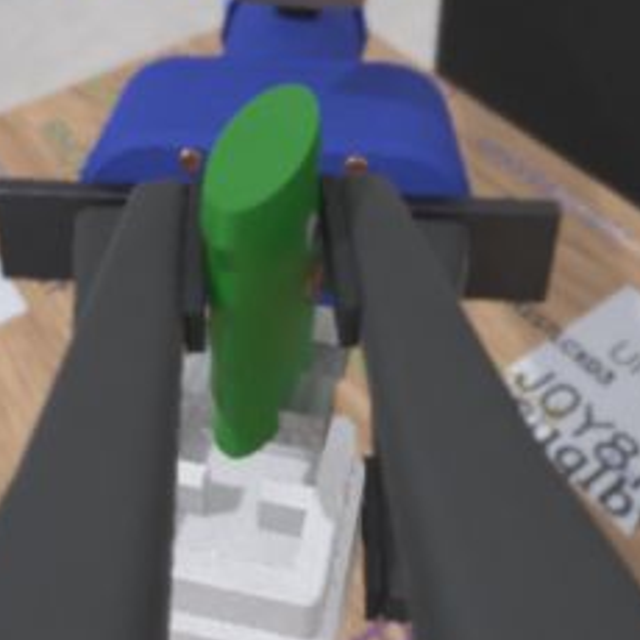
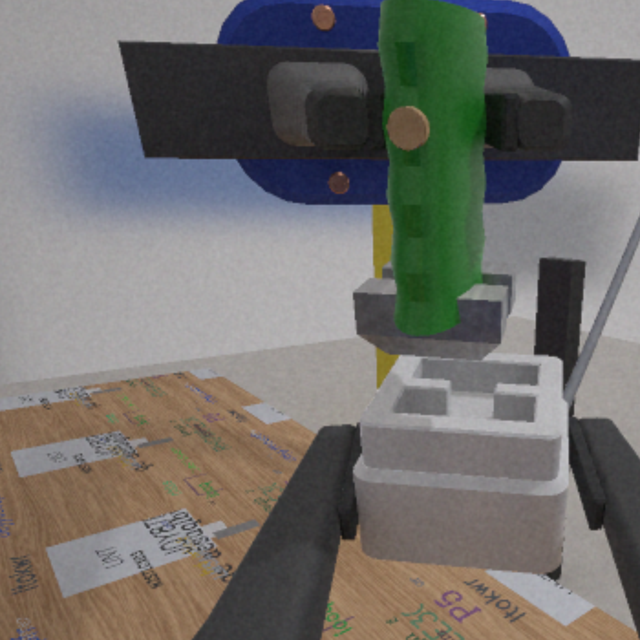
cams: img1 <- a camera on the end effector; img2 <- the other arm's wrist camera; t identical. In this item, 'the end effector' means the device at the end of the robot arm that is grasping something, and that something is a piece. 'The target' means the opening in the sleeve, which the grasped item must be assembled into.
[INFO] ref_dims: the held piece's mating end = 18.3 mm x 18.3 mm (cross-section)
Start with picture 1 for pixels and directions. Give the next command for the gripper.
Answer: Move the piece 4.7 mm left and 4.3 mm to the near side. Then slide it straight in.

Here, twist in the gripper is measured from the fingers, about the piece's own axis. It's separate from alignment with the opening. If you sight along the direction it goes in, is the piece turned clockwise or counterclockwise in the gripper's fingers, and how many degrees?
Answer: Clockwise, 18 degrees

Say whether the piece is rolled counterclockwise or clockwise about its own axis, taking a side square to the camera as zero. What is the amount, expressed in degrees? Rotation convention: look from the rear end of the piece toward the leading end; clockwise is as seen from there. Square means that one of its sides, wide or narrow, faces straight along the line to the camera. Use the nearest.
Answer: Clockwise, 16°
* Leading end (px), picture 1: (267, 401)
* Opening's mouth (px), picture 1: (232, 480)
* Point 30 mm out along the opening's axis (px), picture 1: (225, 300)
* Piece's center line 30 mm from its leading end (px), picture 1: (265, 207)
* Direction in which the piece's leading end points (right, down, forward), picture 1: [0.00, 0.86, 0.51]
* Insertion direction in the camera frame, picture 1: [0.00, 0.86, 0.51]
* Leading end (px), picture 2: (443, 340)
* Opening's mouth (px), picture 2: (471, 385)
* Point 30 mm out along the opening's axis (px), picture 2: (472, 181)
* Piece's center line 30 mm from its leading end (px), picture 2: (438, 101)
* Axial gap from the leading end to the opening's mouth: 9.4 mm
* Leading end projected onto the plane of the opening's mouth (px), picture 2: (444, 399)
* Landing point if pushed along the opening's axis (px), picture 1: (268, 452)

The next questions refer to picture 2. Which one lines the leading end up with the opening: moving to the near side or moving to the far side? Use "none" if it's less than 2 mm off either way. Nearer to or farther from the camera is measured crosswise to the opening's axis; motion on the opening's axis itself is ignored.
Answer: Far side

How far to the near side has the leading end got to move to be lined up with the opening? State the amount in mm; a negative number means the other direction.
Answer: -4.9
